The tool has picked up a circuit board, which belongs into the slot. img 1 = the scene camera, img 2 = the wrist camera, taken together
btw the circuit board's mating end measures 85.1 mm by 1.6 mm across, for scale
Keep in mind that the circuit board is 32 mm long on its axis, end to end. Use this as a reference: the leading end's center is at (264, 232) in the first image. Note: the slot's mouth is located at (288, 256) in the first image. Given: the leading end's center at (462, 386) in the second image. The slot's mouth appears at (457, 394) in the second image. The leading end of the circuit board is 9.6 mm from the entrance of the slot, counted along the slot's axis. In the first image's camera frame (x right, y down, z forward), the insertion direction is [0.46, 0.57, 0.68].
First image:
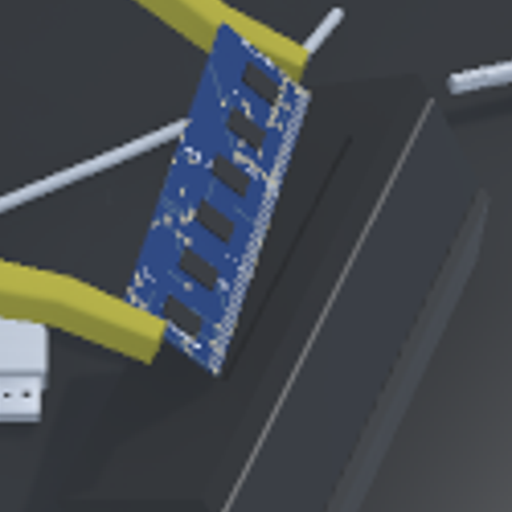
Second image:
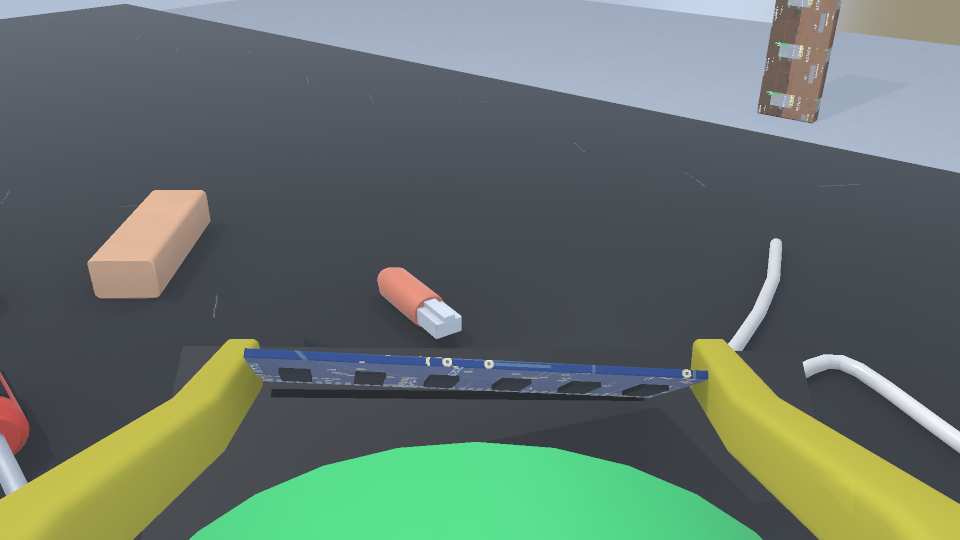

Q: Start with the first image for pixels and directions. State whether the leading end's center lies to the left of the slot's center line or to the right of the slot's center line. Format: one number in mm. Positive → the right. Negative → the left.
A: -2.2
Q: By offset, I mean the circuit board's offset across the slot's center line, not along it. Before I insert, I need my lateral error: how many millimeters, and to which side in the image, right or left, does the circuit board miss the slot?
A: 2.2 mm, left
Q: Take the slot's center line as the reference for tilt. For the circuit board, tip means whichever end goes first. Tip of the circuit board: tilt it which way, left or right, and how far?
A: 17° to the left
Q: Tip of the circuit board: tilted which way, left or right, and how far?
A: 17° to the right
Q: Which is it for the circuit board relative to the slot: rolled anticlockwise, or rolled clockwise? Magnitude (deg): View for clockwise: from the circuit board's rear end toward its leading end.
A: Anticlockwise, 1 deg
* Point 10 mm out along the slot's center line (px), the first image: (270, 227)
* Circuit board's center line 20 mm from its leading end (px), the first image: (207, 188)
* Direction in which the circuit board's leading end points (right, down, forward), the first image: [0.70, 0.42, 0.57]
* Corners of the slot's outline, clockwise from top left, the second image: (278, 388), (637, 392), (638, 401), (277, 397)
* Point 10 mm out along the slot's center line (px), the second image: (456, 377)
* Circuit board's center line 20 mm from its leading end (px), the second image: (477, 373)
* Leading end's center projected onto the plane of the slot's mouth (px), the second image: (462, 402)
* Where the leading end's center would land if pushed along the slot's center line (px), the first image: (281, 260)
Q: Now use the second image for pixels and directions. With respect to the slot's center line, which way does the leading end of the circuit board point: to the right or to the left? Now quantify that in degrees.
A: Left, 9 deg
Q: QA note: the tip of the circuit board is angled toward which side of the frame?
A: Left
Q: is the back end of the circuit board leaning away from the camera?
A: no
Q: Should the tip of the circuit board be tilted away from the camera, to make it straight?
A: No
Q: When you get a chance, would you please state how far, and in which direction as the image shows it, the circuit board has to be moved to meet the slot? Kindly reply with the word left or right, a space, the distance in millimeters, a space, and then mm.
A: left 1.1 mm
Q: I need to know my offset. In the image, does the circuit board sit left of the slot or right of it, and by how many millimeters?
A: Right of it, 1.1 mm
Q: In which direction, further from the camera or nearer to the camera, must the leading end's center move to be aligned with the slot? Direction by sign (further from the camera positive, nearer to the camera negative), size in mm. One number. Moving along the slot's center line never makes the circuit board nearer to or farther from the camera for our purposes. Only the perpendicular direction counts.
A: 1.9
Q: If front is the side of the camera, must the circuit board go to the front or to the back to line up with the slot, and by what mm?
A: To the back, 1.9 mm.
